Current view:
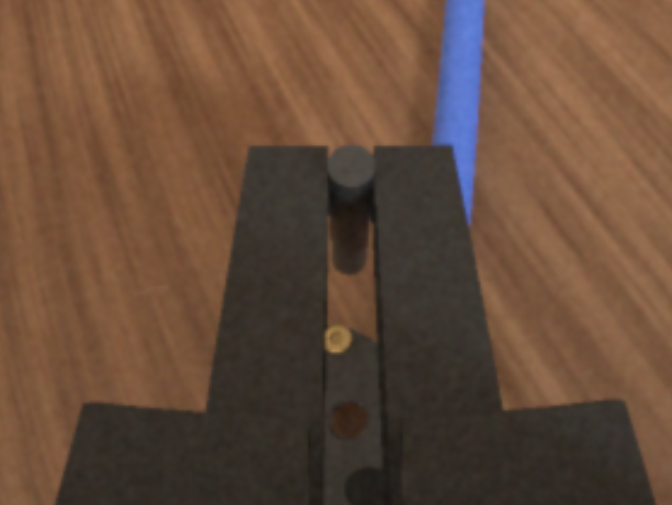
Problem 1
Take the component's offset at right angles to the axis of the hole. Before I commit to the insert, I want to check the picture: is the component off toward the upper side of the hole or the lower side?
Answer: It's off toward the upper side in the picture.
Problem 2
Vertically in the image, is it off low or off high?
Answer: High
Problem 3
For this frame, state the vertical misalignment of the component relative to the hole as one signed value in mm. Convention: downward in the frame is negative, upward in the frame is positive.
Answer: +27.6 mm
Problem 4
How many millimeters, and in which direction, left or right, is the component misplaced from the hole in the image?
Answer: 2.2 mm, right
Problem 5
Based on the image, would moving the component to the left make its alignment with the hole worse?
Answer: No
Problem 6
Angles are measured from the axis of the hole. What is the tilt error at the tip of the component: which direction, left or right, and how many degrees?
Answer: Left, 13.8°
